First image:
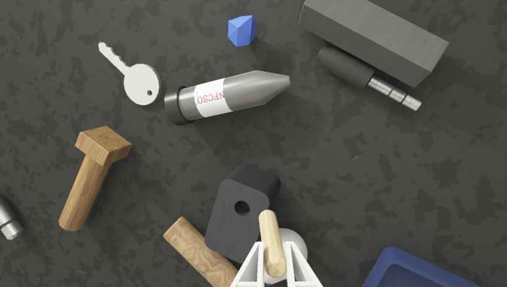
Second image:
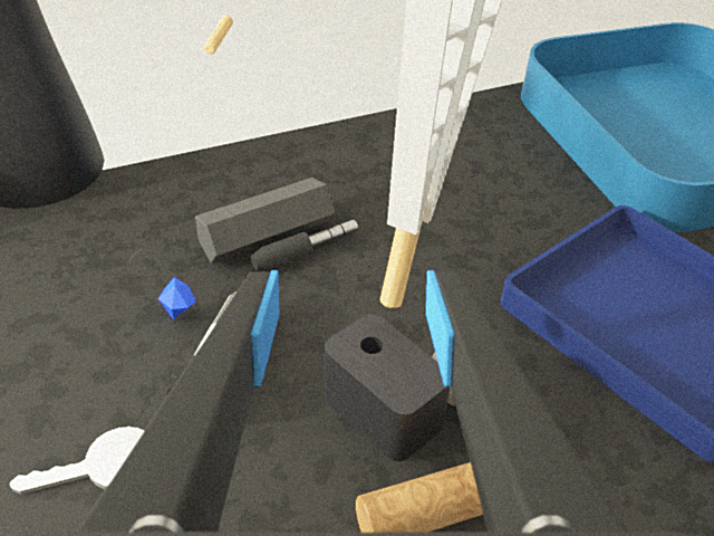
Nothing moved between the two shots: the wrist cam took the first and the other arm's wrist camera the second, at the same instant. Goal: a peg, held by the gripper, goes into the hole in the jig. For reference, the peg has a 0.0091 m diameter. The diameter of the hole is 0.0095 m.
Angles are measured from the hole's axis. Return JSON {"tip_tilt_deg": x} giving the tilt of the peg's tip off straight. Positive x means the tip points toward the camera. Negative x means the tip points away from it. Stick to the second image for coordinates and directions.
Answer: {"tip_tilt_deg": 17}

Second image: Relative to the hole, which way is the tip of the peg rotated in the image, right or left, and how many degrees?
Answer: Left, 7 degrees

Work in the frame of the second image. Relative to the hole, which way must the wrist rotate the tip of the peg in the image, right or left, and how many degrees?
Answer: Right, 7 degrees

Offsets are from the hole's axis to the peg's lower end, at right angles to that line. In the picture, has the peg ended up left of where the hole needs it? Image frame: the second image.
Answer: No

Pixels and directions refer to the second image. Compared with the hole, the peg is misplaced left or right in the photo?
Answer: Right

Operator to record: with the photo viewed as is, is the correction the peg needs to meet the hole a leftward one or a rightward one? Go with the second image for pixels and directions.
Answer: Leftward

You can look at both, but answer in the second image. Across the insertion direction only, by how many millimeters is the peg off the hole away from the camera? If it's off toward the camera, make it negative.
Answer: +15.9 mm

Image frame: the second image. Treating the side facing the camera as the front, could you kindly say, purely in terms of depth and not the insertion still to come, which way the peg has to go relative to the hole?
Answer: Toward the front
